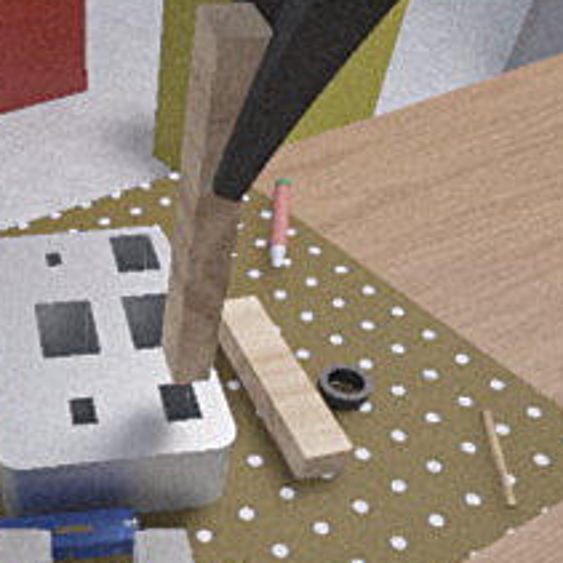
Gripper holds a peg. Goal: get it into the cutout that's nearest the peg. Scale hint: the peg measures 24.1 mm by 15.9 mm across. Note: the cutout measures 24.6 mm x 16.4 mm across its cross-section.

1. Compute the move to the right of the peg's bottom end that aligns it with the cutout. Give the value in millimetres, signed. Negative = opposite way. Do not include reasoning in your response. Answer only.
0.1
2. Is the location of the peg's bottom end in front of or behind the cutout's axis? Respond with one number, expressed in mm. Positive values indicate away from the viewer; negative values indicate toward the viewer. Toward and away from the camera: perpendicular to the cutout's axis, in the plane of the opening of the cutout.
0.0
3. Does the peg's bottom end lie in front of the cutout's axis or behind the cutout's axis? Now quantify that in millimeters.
0.0 mm
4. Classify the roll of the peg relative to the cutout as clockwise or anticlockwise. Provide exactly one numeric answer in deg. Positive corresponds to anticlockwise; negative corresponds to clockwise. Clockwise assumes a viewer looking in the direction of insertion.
0.0
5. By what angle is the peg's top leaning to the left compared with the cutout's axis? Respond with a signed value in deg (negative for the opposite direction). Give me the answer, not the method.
-0.2
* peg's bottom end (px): (185, 363)
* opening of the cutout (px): (180, 401)
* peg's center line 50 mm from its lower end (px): (201, 251)
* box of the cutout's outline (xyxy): [156, 380, 204, 423]
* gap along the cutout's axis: 21.0 mm
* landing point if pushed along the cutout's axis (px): (179, 401)
